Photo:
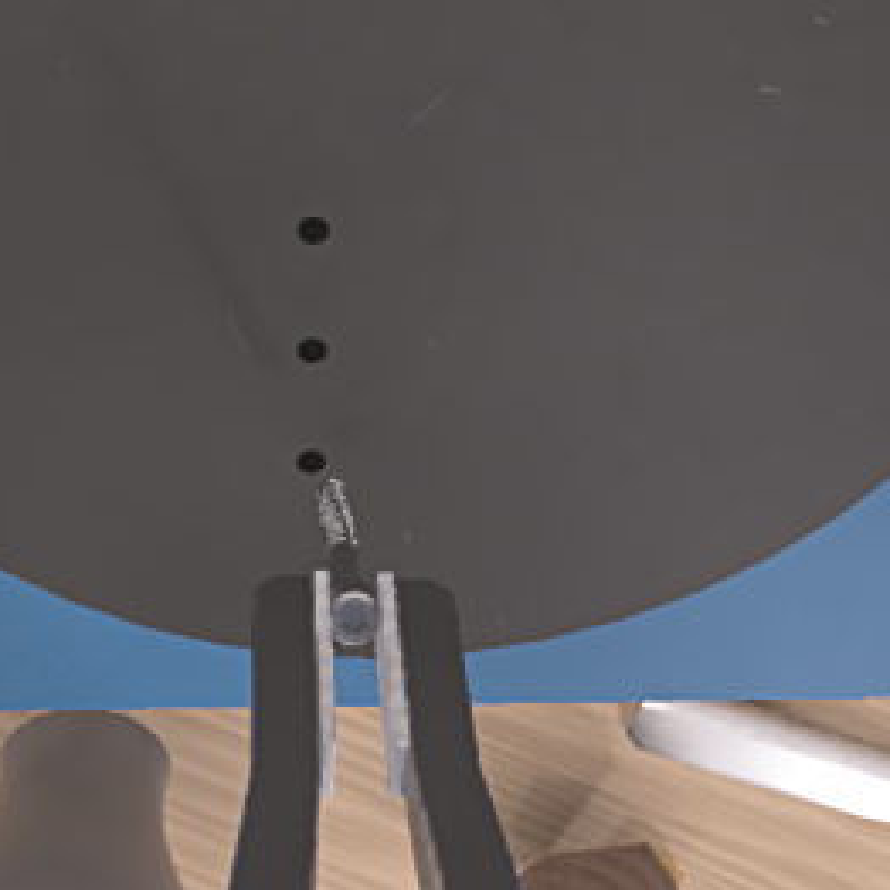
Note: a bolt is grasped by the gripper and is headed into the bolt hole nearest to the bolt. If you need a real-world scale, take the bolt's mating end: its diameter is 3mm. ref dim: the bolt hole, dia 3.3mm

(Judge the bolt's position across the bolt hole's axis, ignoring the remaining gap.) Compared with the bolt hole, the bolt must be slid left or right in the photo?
Left

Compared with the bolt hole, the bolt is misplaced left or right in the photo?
Right

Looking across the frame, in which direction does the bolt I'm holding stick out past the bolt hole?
To the right.

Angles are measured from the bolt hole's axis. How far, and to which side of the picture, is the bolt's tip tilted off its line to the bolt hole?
3° to the left

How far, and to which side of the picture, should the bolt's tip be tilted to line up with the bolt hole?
3° to the right

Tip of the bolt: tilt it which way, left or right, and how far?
3° to the right

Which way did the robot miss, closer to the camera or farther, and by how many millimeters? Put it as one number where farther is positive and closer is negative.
-1.2 mm

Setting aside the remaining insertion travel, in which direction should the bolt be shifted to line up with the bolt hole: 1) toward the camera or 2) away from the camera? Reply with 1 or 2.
2

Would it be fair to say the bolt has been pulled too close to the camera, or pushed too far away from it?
pulled

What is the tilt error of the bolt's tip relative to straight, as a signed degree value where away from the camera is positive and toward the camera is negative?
+19°
